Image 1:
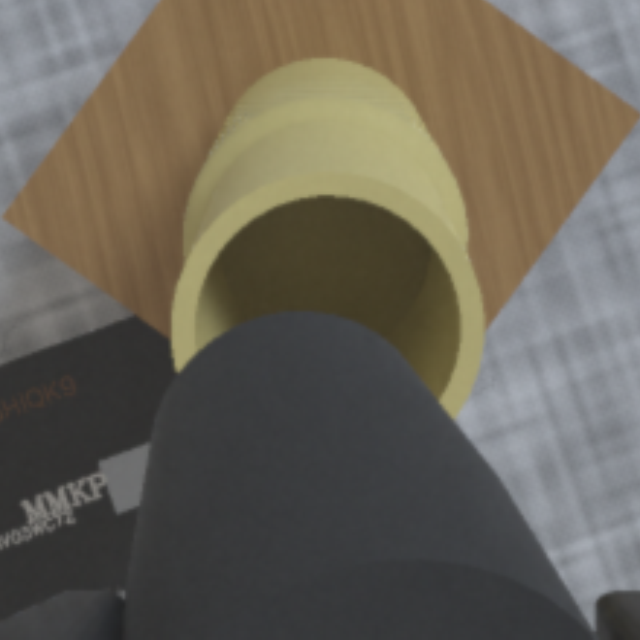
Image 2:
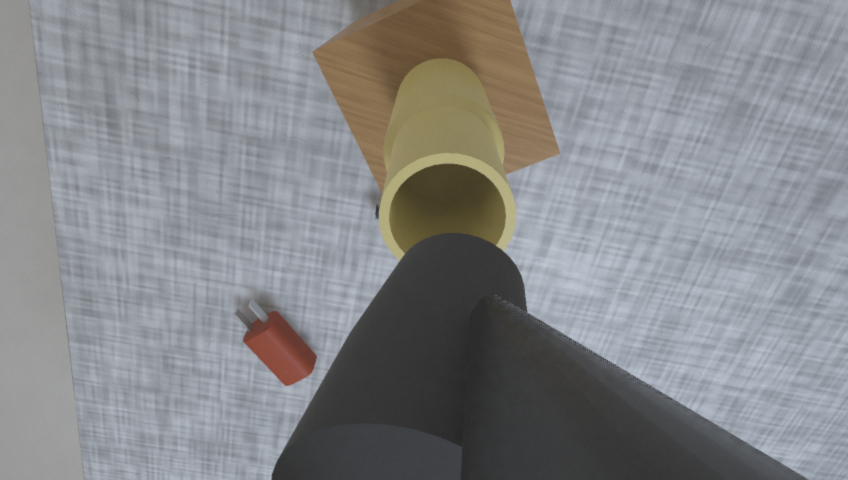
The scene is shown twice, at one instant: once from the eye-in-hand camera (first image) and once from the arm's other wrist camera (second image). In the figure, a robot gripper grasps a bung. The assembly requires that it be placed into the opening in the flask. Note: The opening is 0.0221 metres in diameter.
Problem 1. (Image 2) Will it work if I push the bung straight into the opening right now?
No. Swing the bung's tail end 11° right, pivoting on its tip. Move the bung 1.0 mm left and 2.3 mm away from the camera. Then push it straight in.
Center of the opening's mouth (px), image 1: (328, 328)
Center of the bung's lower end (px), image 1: (293, 447)
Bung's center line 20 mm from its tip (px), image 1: (337, 620)
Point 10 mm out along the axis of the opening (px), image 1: (329, 360)
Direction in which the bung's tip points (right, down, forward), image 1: [-0.16, -0.13, 0.98]
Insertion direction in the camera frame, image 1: [-0.03, 0.00, 1.00]
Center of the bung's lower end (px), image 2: (458, 290)
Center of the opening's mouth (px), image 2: (447, 219)
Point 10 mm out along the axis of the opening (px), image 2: (448, 243)
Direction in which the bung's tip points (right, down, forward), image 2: [0.20, -0.48, 0.85]
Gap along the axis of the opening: 29.0 mm
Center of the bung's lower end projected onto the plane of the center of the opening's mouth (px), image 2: (451, 207)
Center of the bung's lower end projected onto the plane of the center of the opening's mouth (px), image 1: (298, 335)

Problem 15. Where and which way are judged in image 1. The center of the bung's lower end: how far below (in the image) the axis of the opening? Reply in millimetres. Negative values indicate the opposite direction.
0.5
